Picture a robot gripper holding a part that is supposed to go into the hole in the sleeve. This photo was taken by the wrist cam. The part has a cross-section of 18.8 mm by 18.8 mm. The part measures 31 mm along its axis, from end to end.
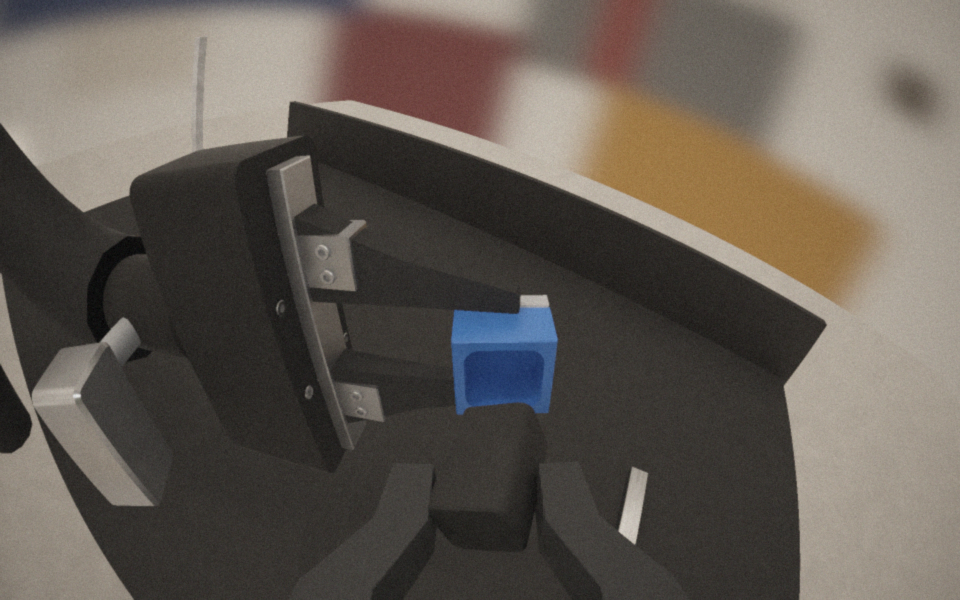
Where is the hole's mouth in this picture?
[503, 381]

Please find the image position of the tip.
[506, 428]

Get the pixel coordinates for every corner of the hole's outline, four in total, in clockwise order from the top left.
[463, 350], [545, 349], [539, 407], [465, 408]

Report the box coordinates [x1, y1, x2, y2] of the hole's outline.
[463, 349, 545, 408]

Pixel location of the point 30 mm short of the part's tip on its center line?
[476, 528]

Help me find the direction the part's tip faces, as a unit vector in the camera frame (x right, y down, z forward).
[0.25, -0.51, 0.82]

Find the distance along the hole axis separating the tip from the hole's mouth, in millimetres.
12.9 mm

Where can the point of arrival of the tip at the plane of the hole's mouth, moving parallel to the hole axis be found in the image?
[504, 394]

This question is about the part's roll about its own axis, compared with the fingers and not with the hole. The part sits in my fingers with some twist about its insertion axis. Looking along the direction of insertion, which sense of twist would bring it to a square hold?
Clockwise

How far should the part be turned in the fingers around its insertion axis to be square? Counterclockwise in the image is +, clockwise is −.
-20.7°

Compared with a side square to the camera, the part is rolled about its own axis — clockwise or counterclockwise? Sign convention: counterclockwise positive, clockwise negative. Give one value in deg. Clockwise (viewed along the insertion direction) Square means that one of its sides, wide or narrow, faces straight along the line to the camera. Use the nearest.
29.4

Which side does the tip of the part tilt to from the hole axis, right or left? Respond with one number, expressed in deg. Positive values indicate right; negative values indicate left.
14.5

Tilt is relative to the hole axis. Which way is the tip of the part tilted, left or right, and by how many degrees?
Right, 14.5 degrees

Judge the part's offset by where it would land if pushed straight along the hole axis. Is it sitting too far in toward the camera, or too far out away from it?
Too far out away from it

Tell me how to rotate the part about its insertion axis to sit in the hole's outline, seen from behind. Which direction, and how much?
Clockwise, 20.7 degrees

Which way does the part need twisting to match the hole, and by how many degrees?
Clockwise, 20.7°
